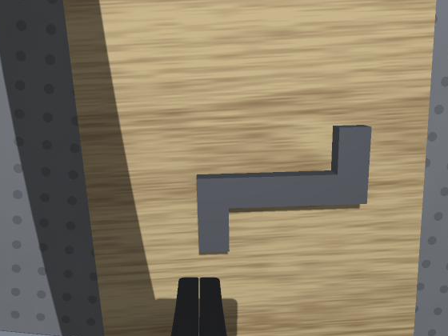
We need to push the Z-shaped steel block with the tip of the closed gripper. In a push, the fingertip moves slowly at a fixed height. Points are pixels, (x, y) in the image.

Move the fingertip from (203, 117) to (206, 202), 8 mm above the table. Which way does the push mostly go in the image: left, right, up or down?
down

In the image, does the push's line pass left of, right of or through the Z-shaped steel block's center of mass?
Left of it

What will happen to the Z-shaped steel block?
It slides, and turns counterclockwise by about 15° (seen from above).
